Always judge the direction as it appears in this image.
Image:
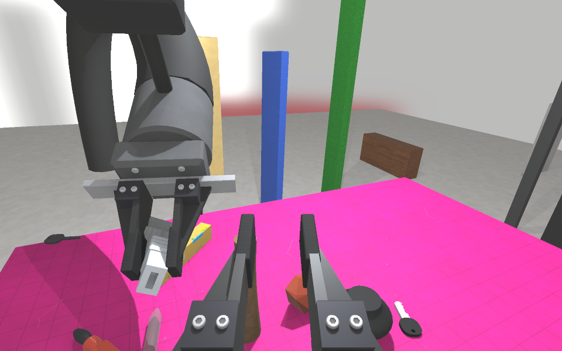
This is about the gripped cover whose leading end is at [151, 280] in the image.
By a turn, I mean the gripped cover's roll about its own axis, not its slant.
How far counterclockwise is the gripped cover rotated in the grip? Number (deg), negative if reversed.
-25
